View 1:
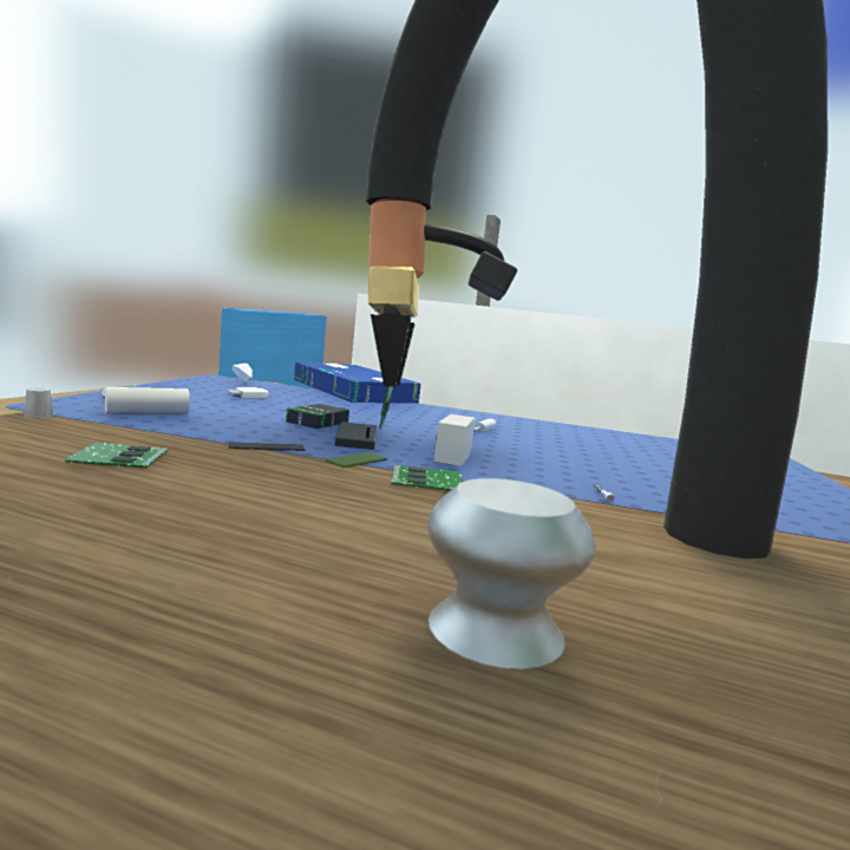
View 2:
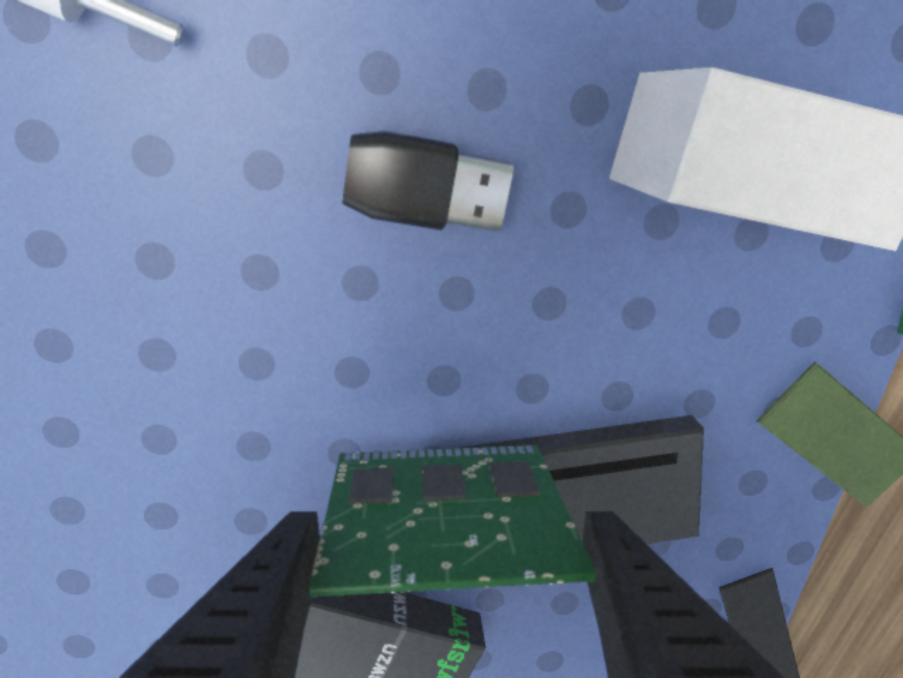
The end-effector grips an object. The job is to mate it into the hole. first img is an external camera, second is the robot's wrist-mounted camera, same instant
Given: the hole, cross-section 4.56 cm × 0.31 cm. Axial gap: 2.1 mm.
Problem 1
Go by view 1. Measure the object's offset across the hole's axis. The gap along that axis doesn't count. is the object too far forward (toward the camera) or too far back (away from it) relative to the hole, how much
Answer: too far back, 33 mm
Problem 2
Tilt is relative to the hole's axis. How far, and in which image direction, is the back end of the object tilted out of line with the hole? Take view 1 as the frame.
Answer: 5.9° to the right
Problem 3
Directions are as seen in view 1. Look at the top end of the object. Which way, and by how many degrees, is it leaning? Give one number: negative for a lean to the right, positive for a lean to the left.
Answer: -5.9°
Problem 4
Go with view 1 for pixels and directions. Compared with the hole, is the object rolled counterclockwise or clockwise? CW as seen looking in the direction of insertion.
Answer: Clockwise
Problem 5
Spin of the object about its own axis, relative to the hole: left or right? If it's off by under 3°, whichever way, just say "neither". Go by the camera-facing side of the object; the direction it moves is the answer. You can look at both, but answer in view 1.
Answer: Left
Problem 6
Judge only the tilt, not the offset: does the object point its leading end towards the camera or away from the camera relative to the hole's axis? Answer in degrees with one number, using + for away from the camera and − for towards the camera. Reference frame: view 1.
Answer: -0.7
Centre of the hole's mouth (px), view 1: (367,432)
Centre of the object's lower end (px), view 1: (382,424)
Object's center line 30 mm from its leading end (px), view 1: (389,391)
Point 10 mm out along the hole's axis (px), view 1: (369,421)
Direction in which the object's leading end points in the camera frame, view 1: [-0.21, 0.96, 0.16]
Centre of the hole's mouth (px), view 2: (583,471)
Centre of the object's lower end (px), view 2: (439,451)
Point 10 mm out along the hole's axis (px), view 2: (596,496)
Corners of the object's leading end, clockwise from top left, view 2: (341,452), (535,444), (535,451), (341,459)
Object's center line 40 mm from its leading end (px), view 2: (451,558)
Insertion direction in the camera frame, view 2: [-0.09, -0.36, 0.93]
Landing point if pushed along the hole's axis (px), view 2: (438,447)
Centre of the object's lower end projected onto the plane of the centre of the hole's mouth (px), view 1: (382,426)
